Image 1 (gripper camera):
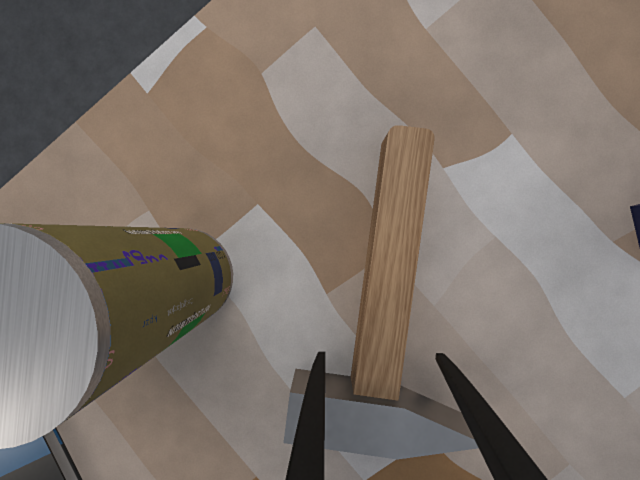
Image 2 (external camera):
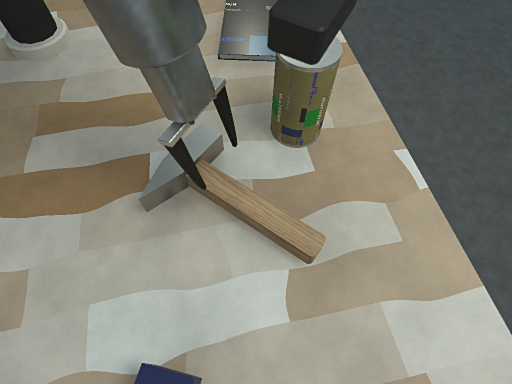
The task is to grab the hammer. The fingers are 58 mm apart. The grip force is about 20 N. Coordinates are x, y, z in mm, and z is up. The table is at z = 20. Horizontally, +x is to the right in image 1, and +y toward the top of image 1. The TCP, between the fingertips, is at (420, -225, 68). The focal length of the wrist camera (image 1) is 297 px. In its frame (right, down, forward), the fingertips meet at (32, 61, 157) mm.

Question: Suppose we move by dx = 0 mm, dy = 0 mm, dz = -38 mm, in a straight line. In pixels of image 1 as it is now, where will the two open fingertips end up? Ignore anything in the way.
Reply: (325, 330) and (414, 331)

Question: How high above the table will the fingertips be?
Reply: 10 mm

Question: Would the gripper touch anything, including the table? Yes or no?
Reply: No

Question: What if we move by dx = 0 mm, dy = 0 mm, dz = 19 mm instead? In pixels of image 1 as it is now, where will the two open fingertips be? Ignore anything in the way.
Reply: (325, 370) and (450, 372)
